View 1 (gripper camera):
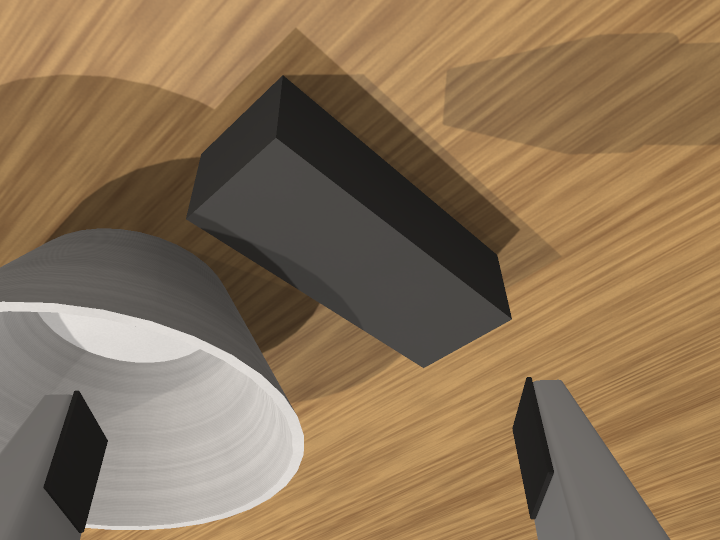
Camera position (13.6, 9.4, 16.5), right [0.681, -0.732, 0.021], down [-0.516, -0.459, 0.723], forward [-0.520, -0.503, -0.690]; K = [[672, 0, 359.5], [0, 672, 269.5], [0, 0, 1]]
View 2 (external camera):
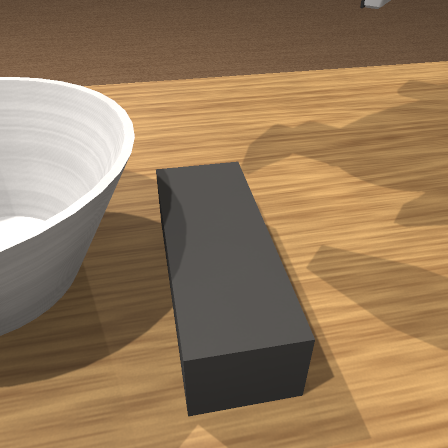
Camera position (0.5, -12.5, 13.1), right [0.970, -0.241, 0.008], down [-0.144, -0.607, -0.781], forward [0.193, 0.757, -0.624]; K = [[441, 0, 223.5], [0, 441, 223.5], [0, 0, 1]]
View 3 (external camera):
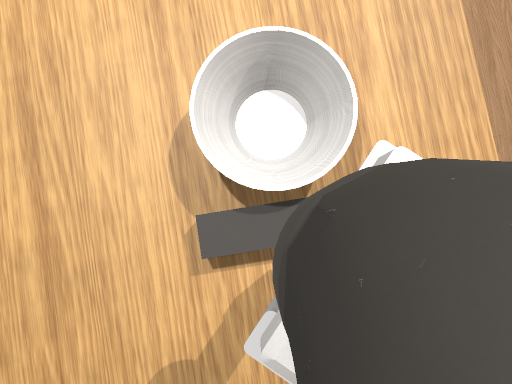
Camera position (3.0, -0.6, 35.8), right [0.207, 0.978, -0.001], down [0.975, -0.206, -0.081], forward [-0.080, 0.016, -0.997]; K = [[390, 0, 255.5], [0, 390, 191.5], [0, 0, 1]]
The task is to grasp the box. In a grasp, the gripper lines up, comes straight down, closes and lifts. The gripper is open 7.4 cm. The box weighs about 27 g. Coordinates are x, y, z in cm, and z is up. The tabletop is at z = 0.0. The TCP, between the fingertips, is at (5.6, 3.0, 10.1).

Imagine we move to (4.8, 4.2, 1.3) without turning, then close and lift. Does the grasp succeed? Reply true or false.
false
